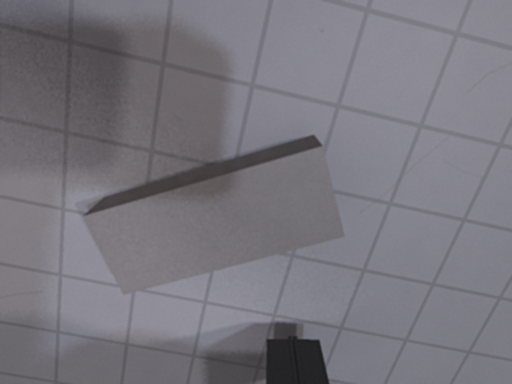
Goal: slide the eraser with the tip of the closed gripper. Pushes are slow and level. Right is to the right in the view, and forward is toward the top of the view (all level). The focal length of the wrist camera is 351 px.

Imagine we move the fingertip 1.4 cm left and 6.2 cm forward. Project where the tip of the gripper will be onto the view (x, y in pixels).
(233, 139)

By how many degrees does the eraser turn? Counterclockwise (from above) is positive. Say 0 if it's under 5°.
58
